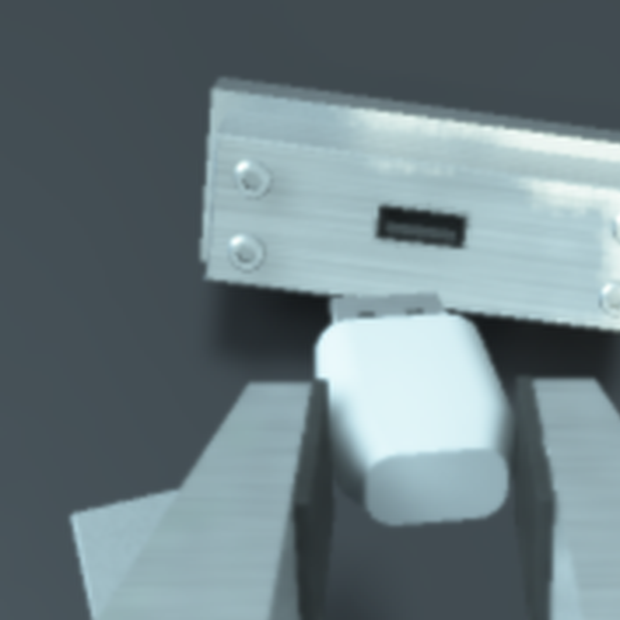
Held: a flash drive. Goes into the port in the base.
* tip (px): (385, 312)
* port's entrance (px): (421, 227)
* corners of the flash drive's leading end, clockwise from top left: (331, 297), (437, 291), (437, 327), (332, 334)
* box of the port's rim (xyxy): [374, 204, 468, 249]
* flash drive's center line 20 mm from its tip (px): (408, 390)
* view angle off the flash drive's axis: 24 degrees
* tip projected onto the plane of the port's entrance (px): (391, 213)

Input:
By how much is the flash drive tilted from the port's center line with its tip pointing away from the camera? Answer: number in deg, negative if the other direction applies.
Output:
-1

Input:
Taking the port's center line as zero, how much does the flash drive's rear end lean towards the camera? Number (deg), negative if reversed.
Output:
-1

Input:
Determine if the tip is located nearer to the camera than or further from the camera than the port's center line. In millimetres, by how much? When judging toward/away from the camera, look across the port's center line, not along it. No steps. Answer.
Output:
nearer, 2 mm

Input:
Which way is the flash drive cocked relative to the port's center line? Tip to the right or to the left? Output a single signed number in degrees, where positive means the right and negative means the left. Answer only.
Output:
-8

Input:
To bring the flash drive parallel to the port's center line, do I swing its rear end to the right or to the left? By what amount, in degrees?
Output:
left, 8 degrees

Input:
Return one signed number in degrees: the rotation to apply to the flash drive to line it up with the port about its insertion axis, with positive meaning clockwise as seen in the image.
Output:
8

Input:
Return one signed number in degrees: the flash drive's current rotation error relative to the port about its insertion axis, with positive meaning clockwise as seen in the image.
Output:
-8
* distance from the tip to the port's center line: 5 mm
